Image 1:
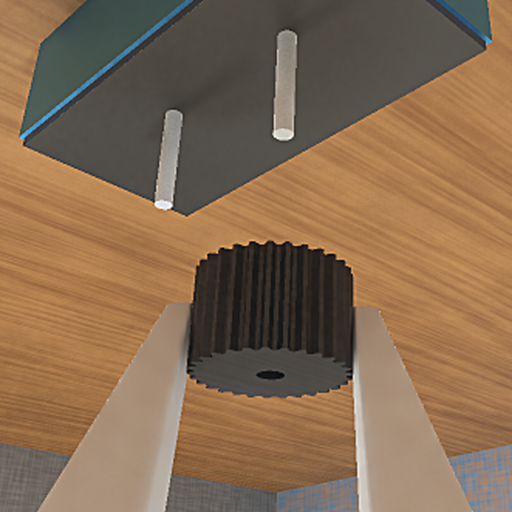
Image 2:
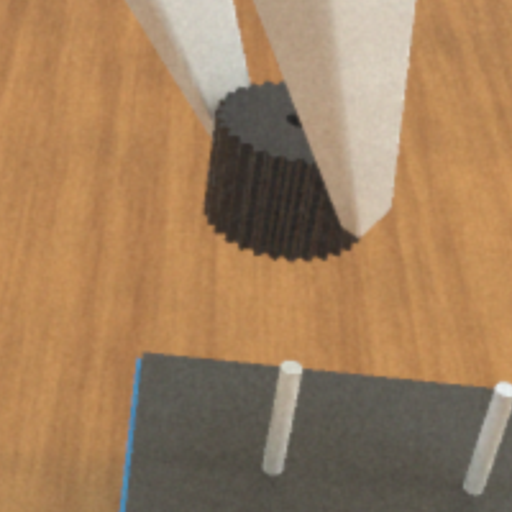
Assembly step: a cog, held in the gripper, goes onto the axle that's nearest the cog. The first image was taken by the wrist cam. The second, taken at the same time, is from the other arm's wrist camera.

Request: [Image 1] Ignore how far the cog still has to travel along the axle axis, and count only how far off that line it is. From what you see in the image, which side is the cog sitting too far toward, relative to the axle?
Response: The left

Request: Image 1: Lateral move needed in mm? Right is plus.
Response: 0.7 mm

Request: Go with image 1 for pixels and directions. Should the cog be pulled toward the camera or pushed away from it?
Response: pushed

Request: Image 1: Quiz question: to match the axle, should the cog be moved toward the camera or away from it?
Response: Away from it

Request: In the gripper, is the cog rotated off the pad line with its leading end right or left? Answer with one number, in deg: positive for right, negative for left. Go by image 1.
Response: 0

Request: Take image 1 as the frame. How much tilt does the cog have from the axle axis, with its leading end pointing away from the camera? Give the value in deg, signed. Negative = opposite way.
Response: -1
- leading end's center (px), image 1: (274, 275)
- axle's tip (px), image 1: (283, 134)
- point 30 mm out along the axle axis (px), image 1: (279, 240)
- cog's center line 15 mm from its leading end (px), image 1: (271, 343)
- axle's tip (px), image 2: (291, 367)
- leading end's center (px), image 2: (283, 217)
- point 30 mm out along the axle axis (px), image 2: (312, 258)
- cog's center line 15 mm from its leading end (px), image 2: (295, 151)
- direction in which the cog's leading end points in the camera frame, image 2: [-0.11, 0.72, 0.69]
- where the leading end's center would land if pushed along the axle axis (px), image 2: (254, 386)
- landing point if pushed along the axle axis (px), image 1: (281, 105)
